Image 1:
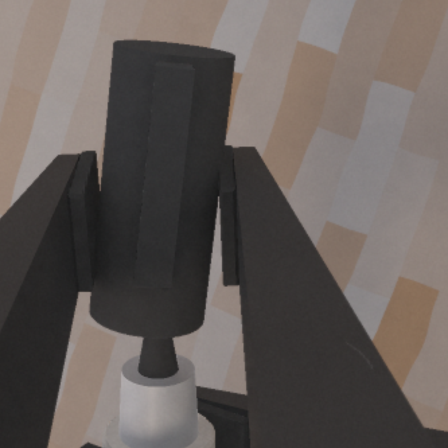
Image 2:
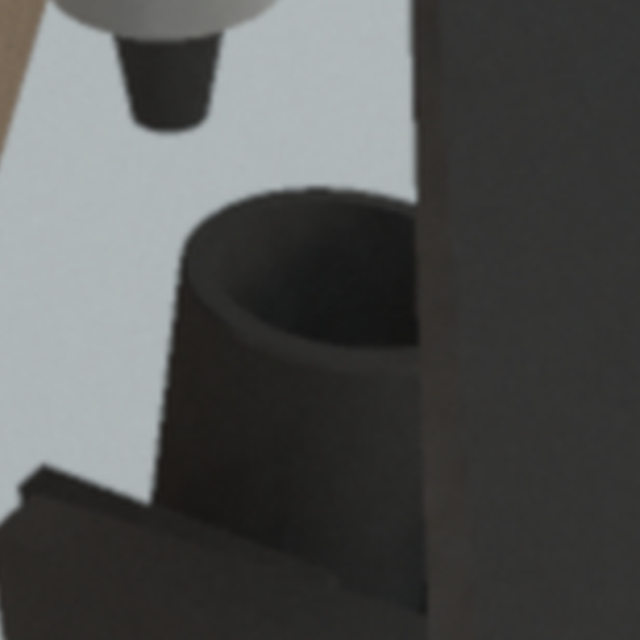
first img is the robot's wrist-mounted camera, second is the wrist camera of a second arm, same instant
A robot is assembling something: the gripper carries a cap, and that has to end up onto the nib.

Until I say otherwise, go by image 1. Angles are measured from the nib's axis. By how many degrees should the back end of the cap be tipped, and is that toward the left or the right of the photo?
6.4°, toward the left.
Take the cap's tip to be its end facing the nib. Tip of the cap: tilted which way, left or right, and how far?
6.4° to the left
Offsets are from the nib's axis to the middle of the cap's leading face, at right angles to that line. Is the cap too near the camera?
Yes
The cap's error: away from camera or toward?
Toward the camera.
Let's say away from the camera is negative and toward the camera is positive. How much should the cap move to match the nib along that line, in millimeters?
-11 mm
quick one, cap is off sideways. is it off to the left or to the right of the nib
to the left
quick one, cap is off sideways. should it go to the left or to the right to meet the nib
to the right
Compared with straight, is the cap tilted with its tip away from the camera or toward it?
It's tilted with its tip toward the camera.
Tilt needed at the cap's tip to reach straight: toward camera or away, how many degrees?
Away, 4.0°
